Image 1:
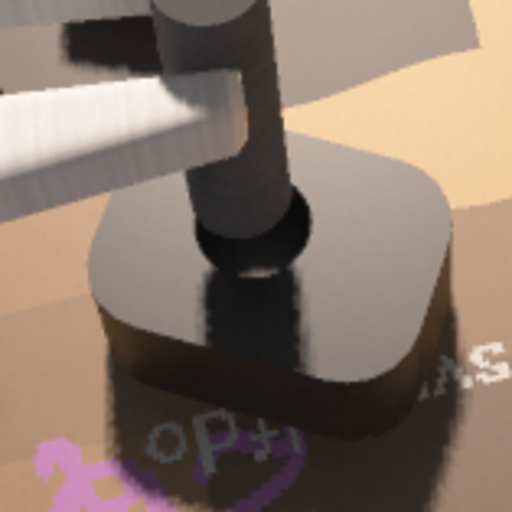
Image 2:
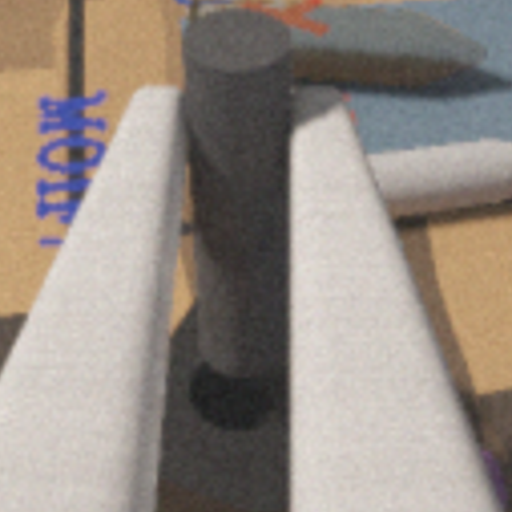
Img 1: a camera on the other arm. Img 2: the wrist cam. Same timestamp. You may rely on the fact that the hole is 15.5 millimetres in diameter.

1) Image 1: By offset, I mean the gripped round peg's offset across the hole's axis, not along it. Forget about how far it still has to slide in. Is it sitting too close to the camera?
Yes

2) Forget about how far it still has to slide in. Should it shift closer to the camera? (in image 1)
No

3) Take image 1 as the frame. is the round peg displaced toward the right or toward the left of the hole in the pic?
toward the left

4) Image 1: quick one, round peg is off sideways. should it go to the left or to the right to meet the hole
to the right
